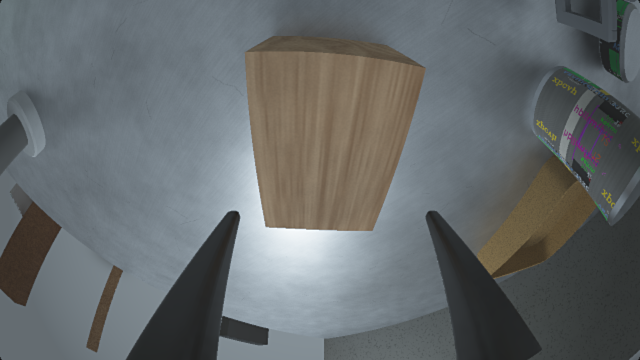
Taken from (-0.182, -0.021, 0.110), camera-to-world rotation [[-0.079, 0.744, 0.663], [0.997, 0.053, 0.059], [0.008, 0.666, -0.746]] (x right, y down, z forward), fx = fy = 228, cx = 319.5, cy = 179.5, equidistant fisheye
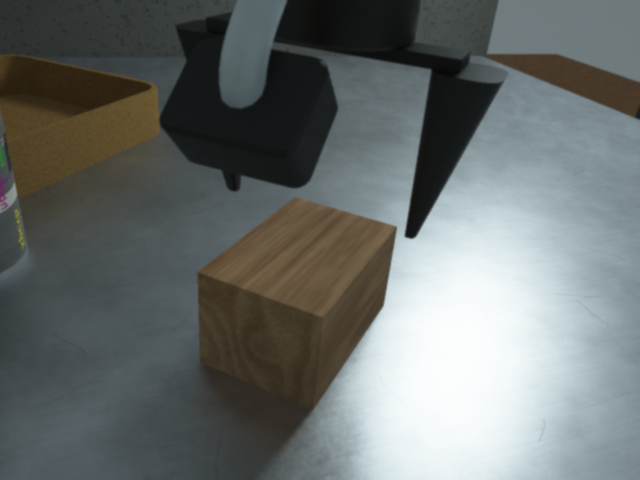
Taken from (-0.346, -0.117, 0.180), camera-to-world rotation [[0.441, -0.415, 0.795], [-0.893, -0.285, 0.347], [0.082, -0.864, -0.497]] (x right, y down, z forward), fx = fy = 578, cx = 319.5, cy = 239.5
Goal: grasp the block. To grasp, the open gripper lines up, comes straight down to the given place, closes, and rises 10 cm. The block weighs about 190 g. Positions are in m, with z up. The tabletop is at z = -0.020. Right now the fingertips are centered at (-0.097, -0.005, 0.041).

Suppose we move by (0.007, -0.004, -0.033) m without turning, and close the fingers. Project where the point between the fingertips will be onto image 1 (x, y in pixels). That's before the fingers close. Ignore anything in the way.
(324, 181)

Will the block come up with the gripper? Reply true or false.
true
